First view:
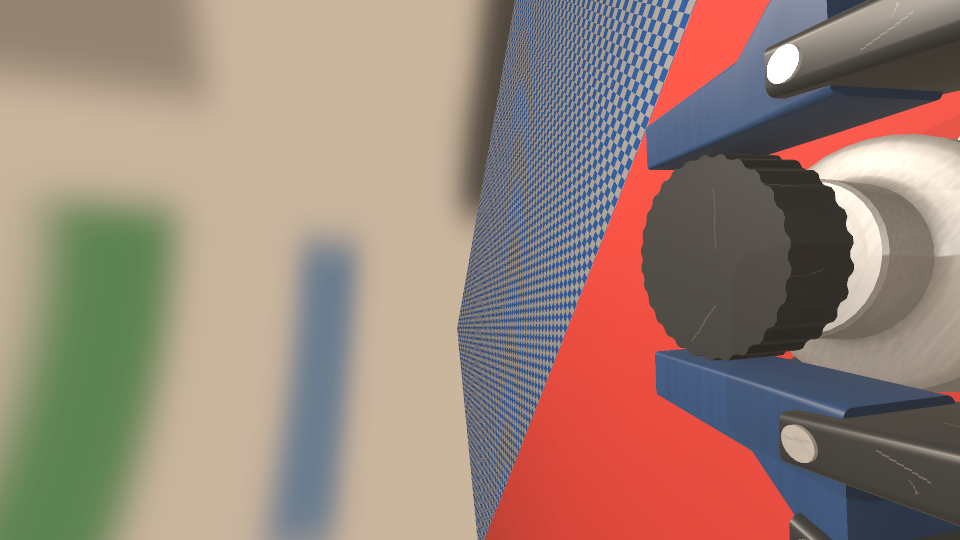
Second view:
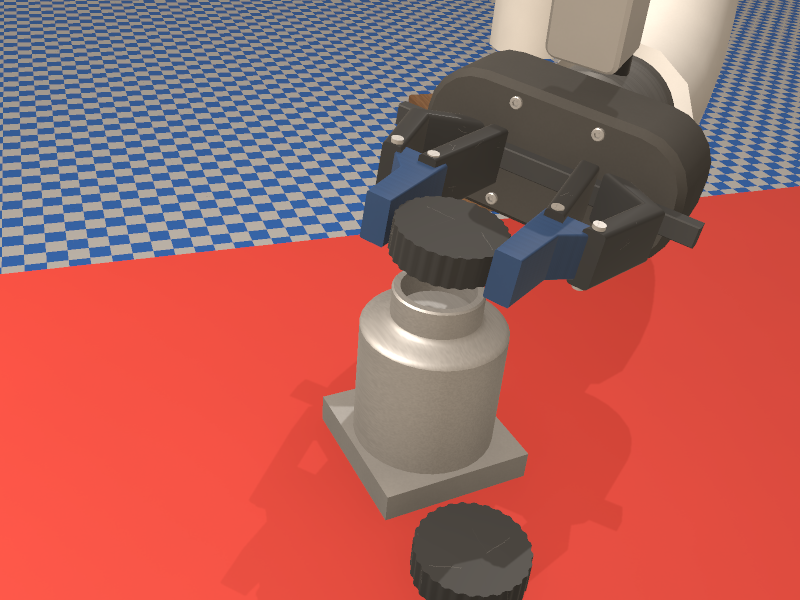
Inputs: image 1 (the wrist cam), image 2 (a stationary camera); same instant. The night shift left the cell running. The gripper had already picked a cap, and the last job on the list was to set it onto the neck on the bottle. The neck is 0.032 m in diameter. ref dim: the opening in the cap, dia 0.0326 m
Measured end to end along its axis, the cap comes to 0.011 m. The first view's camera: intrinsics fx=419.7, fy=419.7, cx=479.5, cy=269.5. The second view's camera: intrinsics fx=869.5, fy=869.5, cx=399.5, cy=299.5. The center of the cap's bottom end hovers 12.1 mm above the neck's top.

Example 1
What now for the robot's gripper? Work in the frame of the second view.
Swing the cap's tail end 5° to the left, pivoting on its leading end. Shift the cap 0.8 mm to the left and 0.6 mm toward the viewer. Then push it straight on.
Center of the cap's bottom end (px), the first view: x=749, y=256
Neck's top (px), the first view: x=797, y=258
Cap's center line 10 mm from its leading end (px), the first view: x=704, y=258
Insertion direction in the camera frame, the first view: [0.98, 0.06, 0.18]
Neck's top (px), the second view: x=439, y=287
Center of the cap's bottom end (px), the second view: x=445, y=255
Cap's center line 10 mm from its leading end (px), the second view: x=451, y=229
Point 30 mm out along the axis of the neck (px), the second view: x=448, y=207
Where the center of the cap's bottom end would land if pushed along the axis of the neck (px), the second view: x=441, y=286
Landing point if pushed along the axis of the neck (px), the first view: x=801, y=260
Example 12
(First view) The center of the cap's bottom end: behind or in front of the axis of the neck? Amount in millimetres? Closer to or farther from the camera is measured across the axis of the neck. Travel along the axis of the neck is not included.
0.9 mm in front
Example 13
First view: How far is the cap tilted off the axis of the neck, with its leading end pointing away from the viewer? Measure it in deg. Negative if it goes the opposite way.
1
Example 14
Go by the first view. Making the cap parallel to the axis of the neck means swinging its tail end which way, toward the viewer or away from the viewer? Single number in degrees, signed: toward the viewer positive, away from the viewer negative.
-1
